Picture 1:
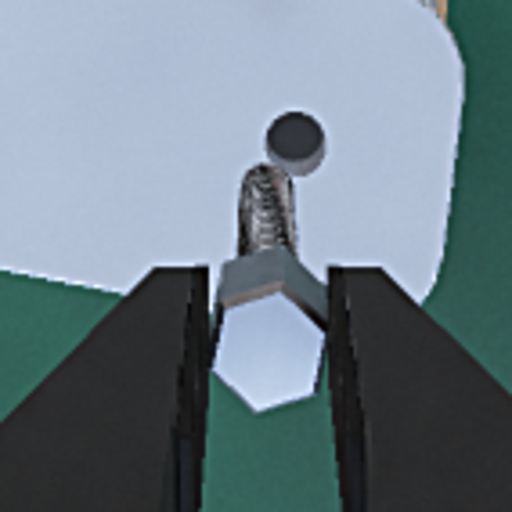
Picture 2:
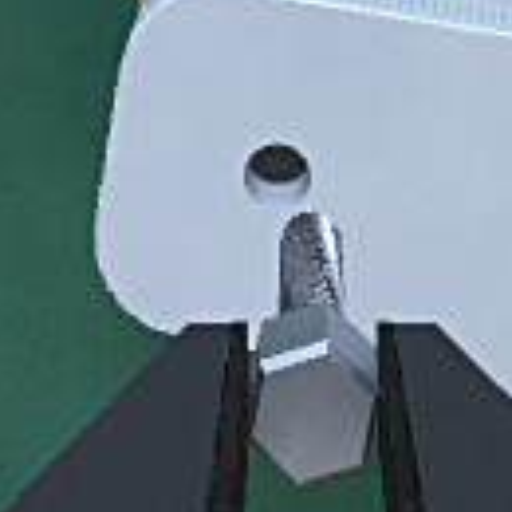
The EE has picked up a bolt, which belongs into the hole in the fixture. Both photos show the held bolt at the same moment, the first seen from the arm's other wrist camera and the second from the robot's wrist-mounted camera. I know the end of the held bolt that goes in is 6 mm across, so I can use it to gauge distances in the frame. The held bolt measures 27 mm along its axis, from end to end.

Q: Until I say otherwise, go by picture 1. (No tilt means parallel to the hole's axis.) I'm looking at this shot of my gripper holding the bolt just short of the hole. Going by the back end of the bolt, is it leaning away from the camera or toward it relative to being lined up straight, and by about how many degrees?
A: Away from the camera, 6°

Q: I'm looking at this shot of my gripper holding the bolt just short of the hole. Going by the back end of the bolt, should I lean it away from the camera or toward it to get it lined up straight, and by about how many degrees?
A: Toward the camera, 6°

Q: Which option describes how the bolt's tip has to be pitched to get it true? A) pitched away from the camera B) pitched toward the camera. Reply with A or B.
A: A

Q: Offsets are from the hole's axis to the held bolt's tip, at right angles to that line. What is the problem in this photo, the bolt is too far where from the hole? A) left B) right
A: A
